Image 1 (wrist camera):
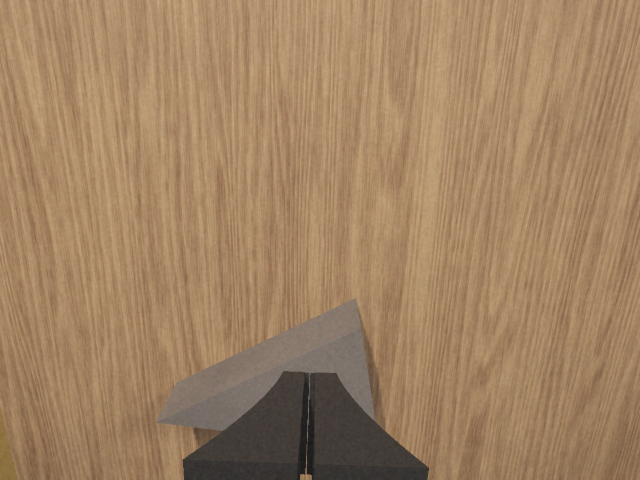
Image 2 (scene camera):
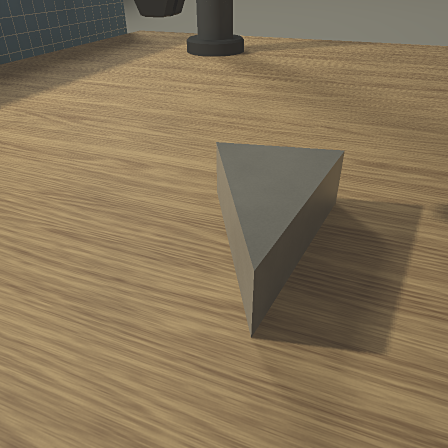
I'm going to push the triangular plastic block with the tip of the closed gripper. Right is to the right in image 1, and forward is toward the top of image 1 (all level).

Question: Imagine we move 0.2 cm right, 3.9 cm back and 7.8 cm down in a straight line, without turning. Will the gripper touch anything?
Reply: Yes
